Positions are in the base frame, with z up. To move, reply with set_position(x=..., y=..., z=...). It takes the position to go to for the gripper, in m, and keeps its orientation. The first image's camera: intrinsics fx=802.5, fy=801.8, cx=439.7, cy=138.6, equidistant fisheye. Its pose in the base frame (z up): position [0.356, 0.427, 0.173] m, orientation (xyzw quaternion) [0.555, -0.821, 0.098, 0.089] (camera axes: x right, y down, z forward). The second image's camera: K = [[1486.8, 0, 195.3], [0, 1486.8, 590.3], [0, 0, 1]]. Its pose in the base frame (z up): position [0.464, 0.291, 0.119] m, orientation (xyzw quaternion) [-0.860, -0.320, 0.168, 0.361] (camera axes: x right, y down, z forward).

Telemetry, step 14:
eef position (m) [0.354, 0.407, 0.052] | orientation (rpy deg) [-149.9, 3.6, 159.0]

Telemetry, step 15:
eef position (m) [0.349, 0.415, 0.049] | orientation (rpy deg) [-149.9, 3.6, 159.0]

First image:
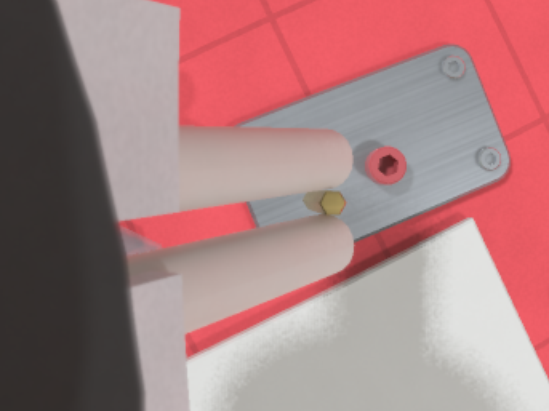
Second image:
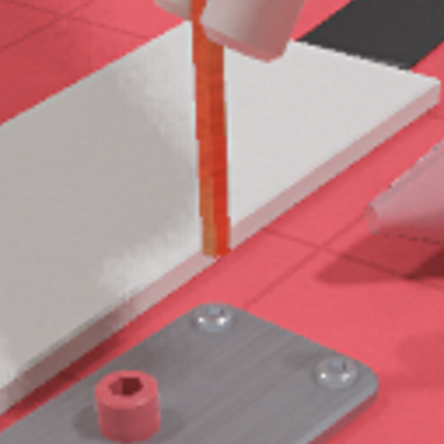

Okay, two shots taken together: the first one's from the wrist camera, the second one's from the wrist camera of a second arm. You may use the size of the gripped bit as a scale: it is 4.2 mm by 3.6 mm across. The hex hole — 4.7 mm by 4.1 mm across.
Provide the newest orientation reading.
[-149.9, 3.6, 159.0]
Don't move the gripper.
set_position(x=0.349, y=0.415, z=0.049)
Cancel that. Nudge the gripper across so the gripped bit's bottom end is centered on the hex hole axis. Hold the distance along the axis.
set_position(x=0.349, y=0.397, z=0.049)
